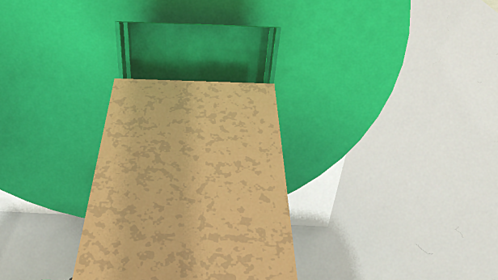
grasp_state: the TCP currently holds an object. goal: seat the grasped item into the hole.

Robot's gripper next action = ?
Move the object 2 mm toward the viewer. Then guide it straight in.
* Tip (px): [192, 137]
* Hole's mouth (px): [195, 87]
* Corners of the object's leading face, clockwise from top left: [114, 78], [274, 83], [260, 188], [123, 183]
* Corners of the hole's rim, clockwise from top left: [118, 24], [277, 29], [262, 142], [126, 137]
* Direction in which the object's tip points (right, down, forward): [0.04, -0.62, 0.78]
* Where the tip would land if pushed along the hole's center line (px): [195, 91]
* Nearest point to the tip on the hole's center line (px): [193, 133]
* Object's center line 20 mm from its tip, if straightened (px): [189, 195]
